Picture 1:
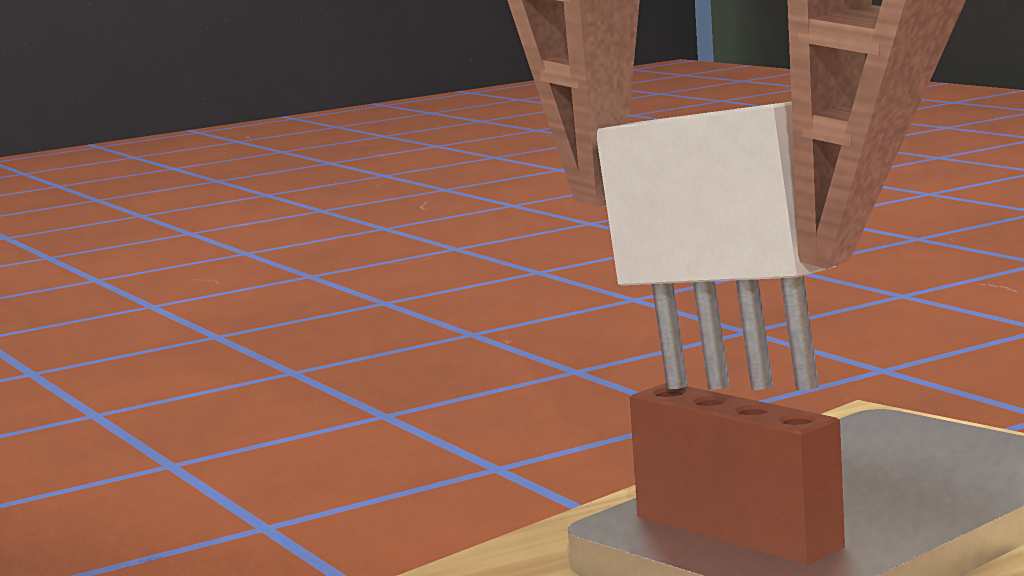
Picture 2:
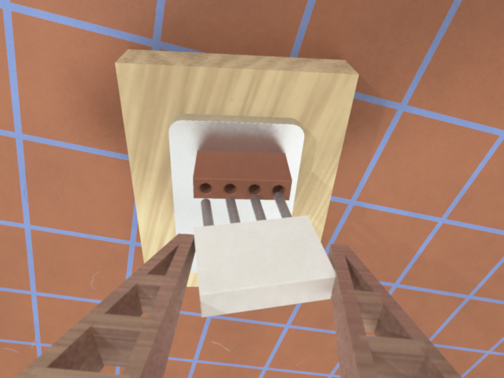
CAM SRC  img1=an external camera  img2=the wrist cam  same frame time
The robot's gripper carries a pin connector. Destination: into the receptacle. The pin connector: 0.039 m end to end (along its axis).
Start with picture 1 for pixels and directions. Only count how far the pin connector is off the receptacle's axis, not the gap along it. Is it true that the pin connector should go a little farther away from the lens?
No
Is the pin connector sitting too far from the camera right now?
Yes
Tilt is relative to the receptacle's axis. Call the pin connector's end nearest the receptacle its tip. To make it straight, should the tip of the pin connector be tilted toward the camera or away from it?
The tip should be tilted 7° away from the camera.
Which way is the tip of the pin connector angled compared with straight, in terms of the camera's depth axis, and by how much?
Toward the camera, 7°
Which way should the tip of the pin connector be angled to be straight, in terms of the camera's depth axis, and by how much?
Away from the camera, 7°
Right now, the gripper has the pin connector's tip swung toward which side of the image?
Right
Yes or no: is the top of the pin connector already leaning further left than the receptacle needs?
yes
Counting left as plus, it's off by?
-1.4 mm
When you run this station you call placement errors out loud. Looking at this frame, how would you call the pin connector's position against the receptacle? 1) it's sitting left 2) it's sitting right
2
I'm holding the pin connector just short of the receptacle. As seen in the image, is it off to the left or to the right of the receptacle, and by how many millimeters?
To the right, 1.4 mm
